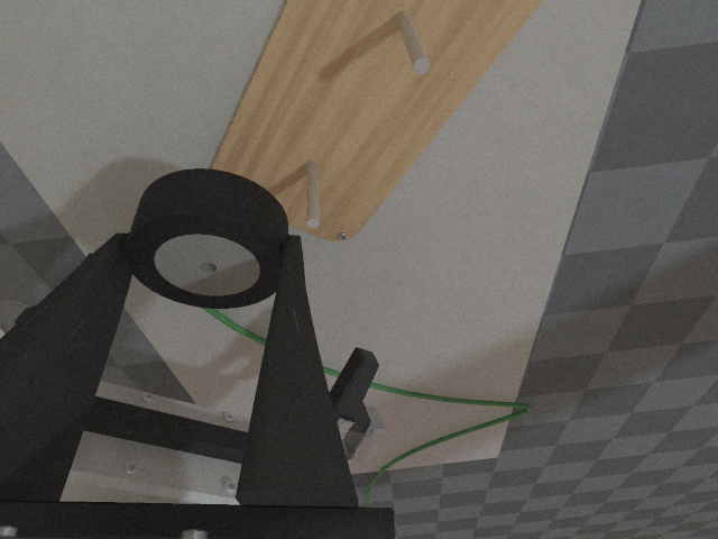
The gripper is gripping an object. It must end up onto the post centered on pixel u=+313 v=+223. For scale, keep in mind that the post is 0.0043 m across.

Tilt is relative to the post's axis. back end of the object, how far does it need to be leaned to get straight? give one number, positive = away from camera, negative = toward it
-6°
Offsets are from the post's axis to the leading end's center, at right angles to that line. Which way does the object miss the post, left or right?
left
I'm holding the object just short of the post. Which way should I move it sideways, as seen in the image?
Right.
